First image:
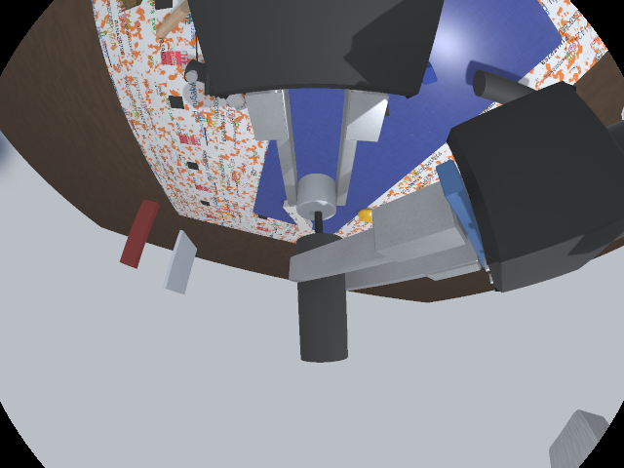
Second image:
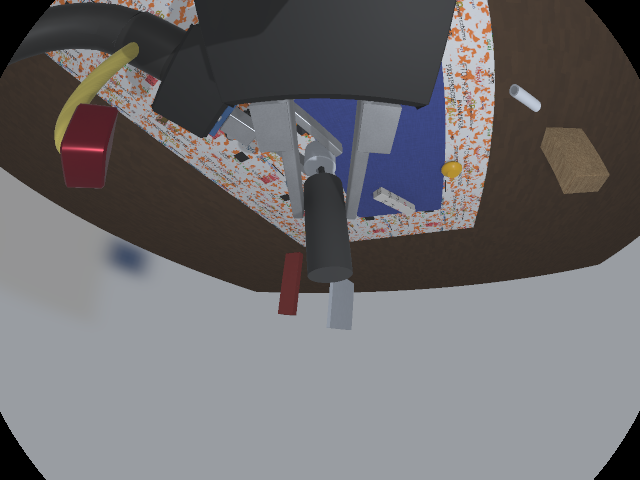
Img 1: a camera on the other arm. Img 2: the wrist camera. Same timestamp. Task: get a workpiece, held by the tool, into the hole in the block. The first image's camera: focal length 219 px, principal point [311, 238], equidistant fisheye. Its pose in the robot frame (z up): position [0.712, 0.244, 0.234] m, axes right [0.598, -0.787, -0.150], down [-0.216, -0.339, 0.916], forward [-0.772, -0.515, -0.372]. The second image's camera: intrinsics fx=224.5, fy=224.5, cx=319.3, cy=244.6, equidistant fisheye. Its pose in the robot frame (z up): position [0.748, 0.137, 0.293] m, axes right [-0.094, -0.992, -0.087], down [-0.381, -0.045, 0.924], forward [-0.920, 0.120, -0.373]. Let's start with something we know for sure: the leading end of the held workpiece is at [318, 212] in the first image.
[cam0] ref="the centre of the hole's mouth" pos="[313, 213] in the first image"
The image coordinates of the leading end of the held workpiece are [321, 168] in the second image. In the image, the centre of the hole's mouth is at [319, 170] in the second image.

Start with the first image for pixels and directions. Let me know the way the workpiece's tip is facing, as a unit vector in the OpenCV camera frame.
[-0.03, -0.93, 0.37]
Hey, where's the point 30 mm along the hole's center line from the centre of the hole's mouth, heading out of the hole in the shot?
[312, 250]
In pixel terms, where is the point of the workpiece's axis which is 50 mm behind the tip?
[321, 279]
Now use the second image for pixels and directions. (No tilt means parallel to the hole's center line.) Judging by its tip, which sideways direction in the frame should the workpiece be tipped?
Right
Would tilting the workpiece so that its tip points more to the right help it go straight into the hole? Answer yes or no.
yes
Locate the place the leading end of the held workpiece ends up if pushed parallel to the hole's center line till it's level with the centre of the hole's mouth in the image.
[321, 168]
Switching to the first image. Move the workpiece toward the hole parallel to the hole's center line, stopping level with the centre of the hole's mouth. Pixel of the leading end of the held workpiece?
[318, 212]
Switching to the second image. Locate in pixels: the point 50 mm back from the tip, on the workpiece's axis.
[325, 211]
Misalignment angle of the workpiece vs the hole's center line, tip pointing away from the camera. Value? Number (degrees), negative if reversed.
1
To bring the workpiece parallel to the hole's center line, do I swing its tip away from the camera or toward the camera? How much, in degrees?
Toward, 1°
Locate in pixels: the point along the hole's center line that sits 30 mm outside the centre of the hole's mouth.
[319, 195]
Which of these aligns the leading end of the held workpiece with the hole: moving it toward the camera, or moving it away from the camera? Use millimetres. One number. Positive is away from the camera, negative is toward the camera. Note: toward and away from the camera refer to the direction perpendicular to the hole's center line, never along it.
3.4
